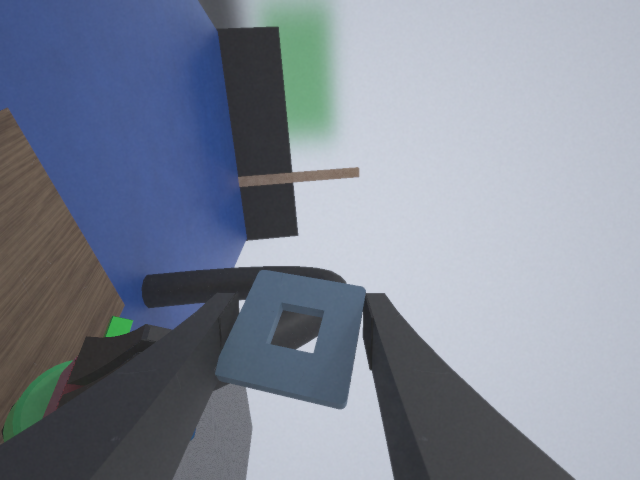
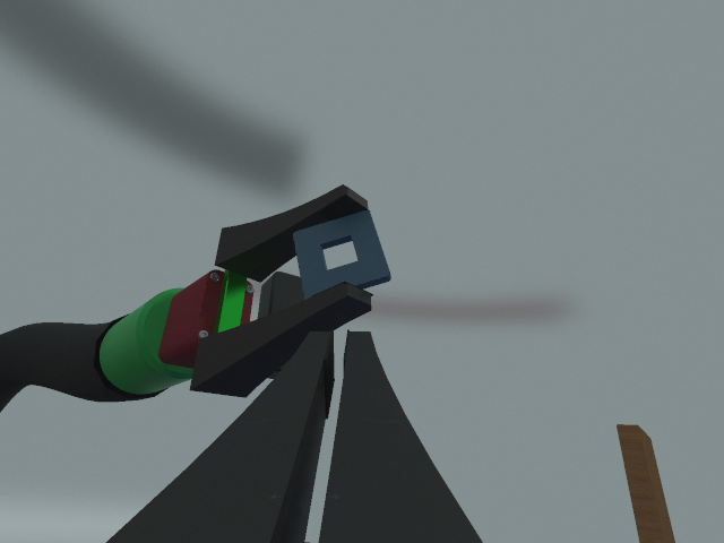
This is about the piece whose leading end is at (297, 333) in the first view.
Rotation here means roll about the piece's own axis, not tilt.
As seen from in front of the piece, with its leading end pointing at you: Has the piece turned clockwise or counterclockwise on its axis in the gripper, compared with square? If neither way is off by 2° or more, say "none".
Counterclockwise

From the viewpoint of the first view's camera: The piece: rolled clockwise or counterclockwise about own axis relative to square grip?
Clockwise

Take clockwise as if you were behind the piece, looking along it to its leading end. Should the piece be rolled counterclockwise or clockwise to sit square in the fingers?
Counterclockwise
